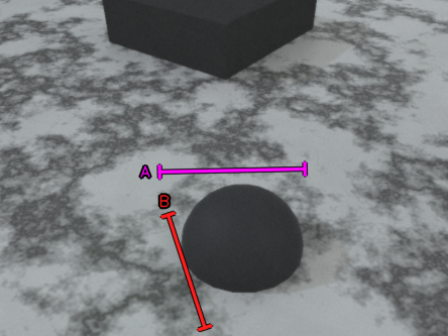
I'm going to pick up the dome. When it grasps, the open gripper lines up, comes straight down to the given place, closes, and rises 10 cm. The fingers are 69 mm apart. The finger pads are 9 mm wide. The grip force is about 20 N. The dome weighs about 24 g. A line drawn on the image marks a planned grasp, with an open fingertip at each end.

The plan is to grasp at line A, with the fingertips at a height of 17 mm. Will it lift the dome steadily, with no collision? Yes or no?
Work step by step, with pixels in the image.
Open fingertips: (159, 171) and (304, 169)
Way in: clear.
Between the pads: nothing. They close 8 mm to the side of it.
Answer: No
